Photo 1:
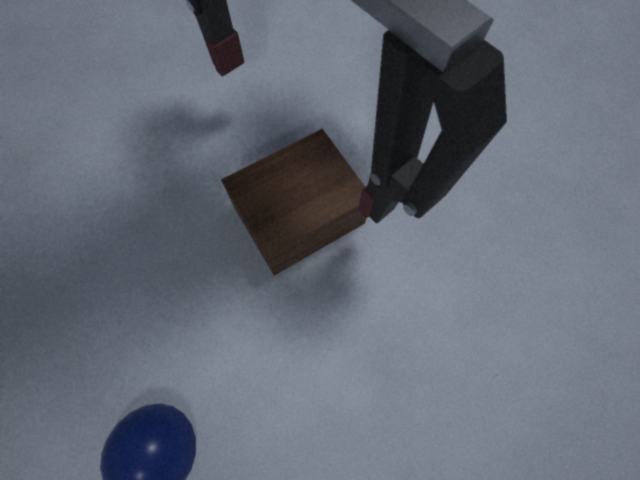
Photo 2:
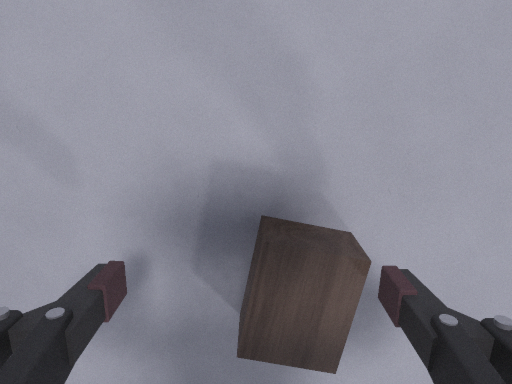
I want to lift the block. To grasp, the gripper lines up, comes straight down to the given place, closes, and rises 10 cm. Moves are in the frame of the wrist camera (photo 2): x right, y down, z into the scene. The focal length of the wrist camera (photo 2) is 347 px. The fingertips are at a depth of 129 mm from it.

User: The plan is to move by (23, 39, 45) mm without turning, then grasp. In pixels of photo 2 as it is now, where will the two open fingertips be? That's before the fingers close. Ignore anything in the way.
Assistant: (206, 333) and (393, 336)

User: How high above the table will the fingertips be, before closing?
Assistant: 3 mm

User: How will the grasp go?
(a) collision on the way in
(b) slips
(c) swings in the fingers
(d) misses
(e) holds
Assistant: b
